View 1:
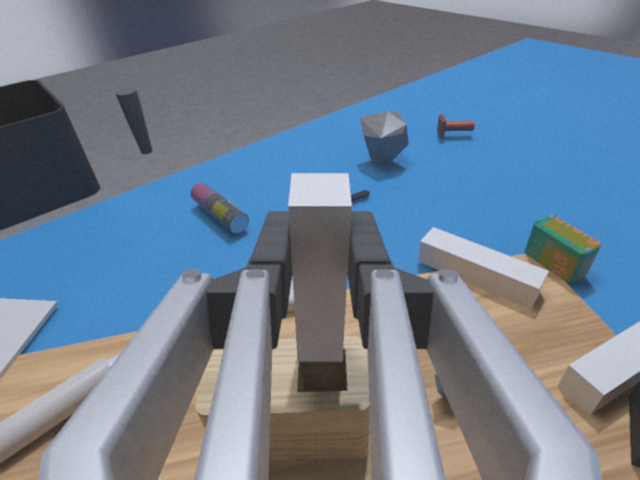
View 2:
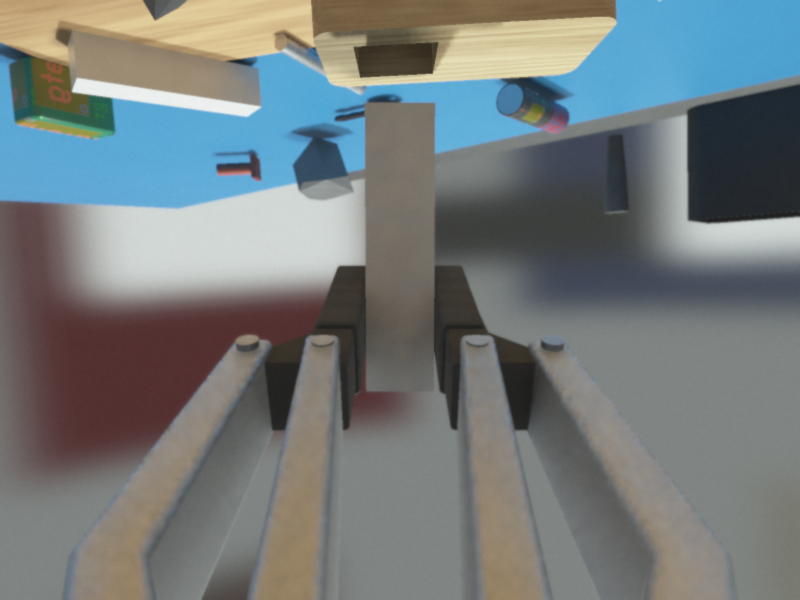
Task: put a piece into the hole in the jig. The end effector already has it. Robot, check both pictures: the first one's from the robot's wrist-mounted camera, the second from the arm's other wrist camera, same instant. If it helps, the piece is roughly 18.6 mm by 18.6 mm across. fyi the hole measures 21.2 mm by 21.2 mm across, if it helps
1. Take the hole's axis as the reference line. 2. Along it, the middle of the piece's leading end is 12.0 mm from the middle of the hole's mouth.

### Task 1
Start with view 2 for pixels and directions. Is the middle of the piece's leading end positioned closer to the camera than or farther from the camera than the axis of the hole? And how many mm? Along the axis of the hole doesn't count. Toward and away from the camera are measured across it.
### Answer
5 mm farther
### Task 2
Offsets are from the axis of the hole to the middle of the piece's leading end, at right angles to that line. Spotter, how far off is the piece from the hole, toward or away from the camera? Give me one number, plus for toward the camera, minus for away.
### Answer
-5 mm
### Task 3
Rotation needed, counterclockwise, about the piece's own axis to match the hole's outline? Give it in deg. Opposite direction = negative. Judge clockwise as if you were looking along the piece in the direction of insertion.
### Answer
0
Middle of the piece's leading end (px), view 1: (319, 342)
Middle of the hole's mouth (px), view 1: (322, 369)
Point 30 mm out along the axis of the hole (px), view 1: (318, 325)
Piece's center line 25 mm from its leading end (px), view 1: (319, 303)
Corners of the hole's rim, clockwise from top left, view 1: (299, 350), (345, 348), (347, 391), (297, 392)
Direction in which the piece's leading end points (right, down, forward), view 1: [0.00, 0.77, 0.63]
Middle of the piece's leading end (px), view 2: (400, 112)
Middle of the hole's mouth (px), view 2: (396, 61)
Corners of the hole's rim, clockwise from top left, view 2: (353, 46), (438, 42), (432, 73), (360, 77)
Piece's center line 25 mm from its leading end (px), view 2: (400, 202)
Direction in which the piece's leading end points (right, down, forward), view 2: [0.00, -1.00, -0.08]
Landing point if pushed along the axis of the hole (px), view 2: (397, 68)
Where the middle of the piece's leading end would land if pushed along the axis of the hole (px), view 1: (321, 359)
